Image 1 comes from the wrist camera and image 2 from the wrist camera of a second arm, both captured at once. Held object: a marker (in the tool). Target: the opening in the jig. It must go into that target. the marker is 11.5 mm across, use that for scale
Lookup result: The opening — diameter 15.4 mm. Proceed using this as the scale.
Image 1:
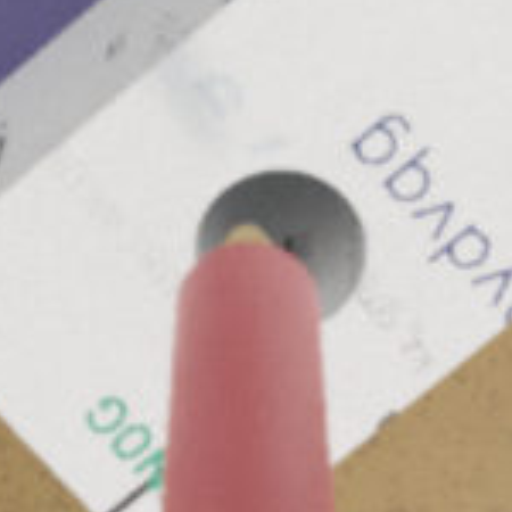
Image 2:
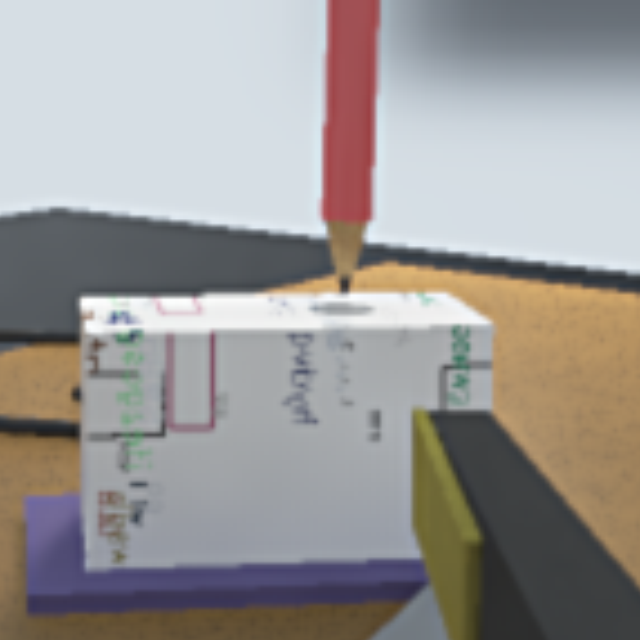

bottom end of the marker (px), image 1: (247, 224)
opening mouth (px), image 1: (280, 252)
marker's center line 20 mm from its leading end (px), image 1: (247, 327)
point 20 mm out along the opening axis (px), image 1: (282, 342)
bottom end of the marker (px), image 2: (344, 296)
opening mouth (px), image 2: (341, 308)
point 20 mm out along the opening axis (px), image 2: (342, 220)
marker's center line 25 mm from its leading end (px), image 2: (347, 182)
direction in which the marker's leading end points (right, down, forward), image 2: [-0.02, 1.00, 0.06]
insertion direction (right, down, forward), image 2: [0.00, 0.99, 0.11]
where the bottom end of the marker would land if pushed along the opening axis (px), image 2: (344, 313)
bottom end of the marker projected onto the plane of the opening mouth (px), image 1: (247, 209)
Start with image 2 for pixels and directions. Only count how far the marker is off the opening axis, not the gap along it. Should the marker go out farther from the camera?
Yes
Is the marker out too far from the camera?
No
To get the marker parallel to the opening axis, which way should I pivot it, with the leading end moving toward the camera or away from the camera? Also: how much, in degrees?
3° away
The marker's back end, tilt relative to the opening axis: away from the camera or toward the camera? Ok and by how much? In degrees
3° away
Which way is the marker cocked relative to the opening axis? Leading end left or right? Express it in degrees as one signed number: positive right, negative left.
-1
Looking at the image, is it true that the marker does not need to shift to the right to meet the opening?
Yes
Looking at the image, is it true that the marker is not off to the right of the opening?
No
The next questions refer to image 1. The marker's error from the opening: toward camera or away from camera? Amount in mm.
Toward camera, 4.0 mm.
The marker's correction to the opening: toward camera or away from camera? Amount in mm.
Away from camera, 4.0 mm.
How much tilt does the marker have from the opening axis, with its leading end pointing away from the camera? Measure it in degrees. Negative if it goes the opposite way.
-3
